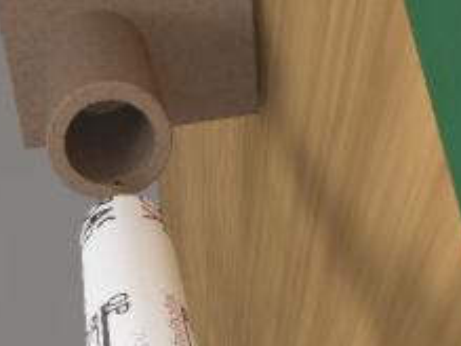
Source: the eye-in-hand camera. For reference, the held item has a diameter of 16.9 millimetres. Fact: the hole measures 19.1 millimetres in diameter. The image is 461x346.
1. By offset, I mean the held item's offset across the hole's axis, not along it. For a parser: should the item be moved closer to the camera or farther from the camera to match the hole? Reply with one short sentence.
It should be moved closer to the camera.
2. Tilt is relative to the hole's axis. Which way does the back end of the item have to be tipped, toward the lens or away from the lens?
Away from the lens
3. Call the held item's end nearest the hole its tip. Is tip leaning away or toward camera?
away
